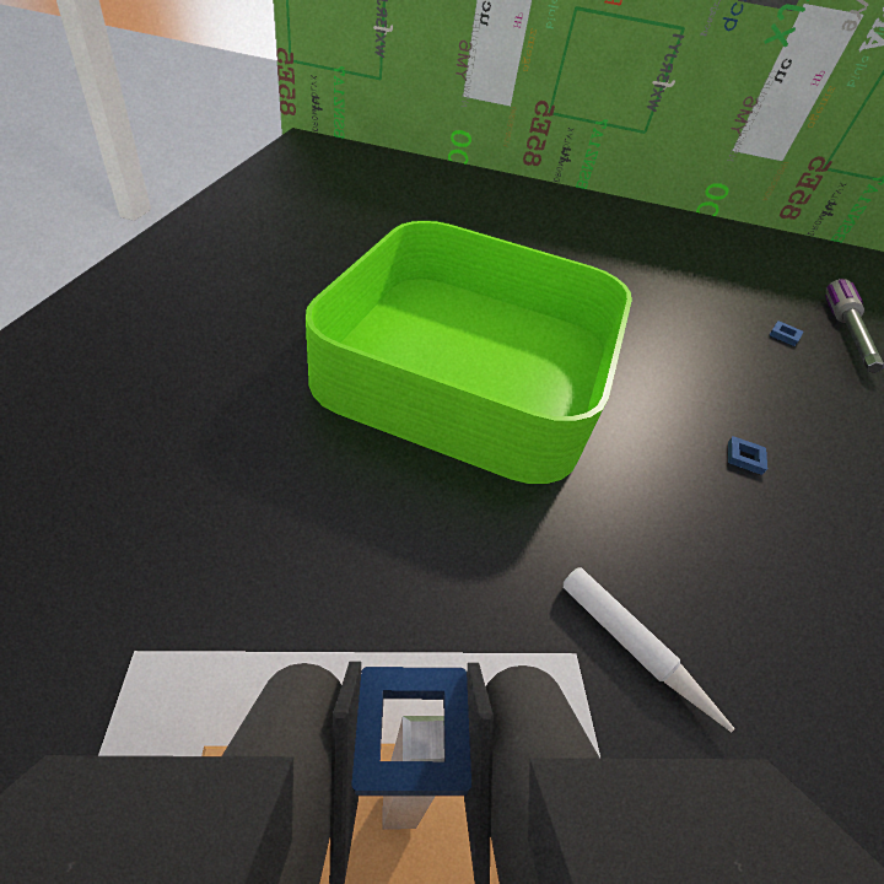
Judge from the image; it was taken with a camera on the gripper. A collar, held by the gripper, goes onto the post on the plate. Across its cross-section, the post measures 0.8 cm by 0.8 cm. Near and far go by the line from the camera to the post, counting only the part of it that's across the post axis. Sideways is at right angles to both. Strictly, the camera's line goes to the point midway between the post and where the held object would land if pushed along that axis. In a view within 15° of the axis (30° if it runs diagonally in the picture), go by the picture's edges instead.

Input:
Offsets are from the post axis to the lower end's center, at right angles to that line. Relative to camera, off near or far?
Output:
Near
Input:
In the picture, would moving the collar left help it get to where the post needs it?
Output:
No
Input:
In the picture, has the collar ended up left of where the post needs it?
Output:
Yes
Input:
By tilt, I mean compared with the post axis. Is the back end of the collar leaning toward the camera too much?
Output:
Yes
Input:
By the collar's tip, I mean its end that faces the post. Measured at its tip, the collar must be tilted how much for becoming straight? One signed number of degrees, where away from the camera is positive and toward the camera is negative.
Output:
-3°
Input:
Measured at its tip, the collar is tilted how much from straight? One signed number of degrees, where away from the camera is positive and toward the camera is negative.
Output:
+3°
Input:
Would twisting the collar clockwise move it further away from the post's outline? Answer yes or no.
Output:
Yes
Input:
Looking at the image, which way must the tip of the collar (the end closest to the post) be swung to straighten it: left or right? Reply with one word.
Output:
left
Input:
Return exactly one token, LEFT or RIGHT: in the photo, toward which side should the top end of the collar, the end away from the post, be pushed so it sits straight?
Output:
RIGHT
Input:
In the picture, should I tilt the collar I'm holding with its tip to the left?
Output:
Yes
